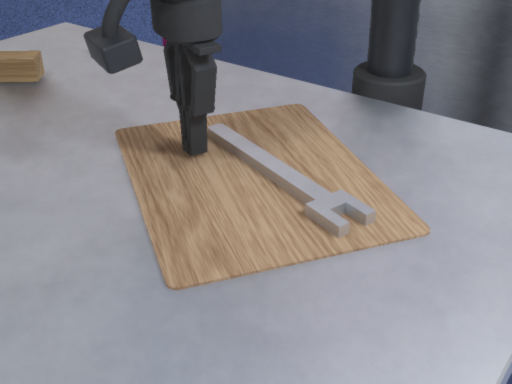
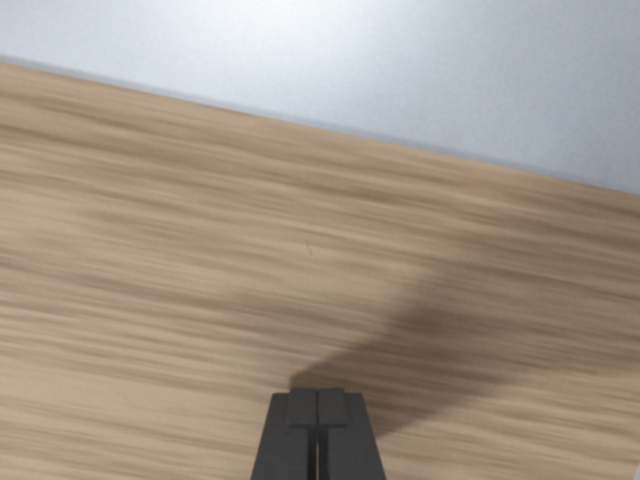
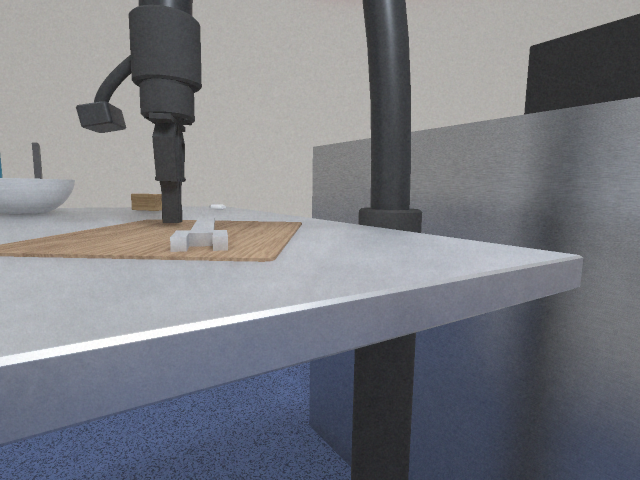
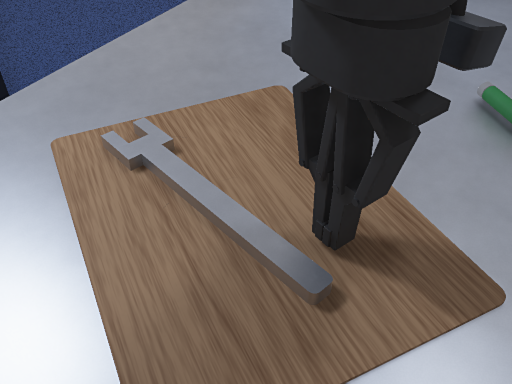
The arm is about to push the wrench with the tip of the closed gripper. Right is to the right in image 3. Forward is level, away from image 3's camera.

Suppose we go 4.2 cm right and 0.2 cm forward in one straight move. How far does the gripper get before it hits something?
About 2.0 cm
